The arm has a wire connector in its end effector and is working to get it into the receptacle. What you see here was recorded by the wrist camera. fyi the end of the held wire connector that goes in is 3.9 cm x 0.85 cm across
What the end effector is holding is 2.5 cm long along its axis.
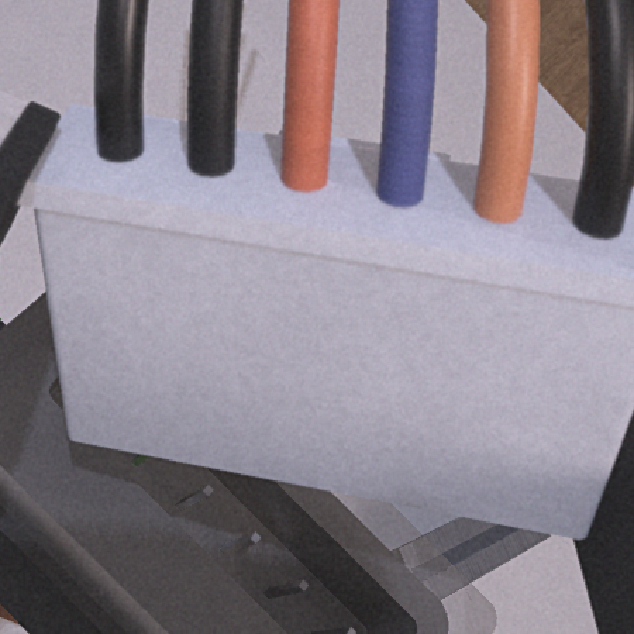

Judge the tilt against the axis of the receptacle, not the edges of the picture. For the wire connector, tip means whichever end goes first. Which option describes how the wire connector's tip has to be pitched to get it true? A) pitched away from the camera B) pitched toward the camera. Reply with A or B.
B
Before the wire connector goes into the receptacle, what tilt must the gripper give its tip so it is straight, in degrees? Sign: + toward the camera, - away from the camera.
+7.5°
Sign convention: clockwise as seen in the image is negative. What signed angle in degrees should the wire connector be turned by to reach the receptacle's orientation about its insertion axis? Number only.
-20.8
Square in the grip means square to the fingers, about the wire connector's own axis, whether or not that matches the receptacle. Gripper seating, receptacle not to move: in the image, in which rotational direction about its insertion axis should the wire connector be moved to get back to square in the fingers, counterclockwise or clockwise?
Counterclockwise
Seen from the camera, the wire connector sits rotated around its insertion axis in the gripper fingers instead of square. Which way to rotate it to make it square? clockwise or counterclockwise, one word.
counterclockwise
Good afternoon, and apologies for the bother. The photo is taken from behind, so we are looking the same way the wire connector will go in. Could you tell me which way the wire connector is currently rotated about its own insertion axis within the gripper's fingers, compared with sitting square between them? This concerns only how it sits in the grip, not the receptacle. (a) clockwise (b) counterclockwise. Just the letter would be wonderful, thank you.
a
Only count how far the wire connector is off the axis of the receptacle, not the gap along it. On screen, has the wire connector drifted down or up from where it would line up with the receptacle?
Up
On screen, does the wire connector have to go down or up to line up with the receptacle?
Down
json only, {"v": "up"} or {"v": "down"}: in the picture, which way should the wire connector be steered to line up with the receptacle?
{"v": "down"}
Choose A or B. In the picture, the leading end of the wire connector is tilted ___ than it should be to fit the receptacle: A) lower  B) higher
A
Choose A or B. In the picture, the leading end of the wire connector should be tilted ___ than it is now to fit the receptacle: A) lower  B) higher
B
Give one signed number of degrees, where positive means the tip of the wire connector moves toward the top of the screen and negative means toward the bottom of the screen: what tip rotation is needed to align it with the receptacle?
31.7
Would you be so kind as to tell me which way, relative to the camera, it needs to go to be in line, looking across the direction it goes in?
Toward the camera
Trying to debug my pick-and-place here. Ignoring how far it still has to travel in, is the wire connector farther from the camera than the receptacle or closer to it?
Farther
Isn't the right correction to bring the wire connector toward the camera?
Yes
